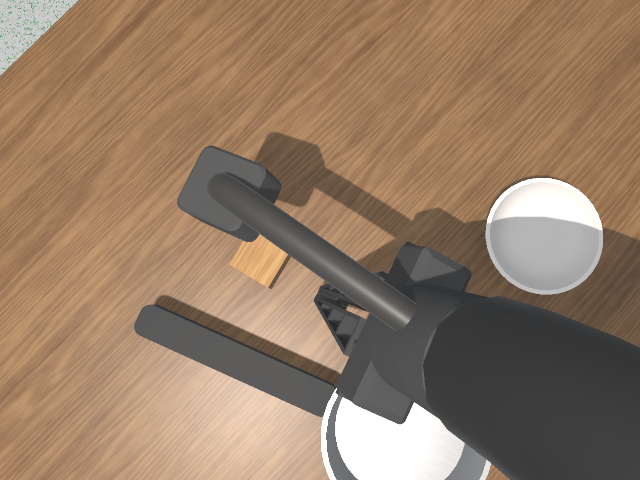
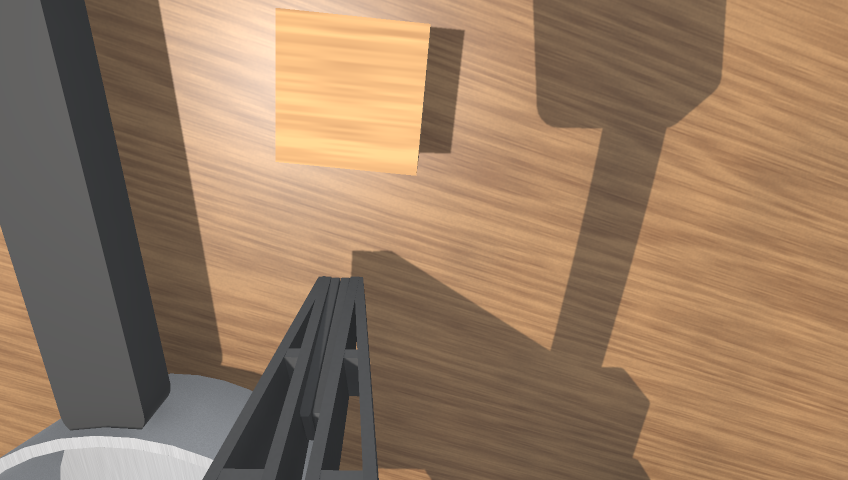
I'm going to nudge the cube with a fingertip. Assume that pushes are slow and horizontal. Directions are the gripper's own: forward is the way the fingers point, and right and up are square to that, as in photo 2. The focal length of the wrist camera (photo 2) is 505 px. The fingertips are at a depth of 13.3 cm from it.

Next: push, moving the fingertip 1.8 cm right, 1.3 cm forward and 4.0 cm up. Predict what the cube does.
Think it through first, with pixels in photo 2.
The push goes from (342, 289) to (409, 127).
In photo 2, it goes mostly up.
The center of mass is at (359, 92).
The push's line passes right of the center of mass.
Pushing up, right of the center of mass, turns it counterclockwise.
Answer: It slides, and turns counterclockwise by about 25° (seen from above).

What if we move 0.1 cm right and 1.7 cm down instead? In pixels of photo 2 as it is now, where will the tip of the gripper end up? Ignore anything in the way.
(352, 333)

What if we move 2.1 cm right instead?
(422, 290)
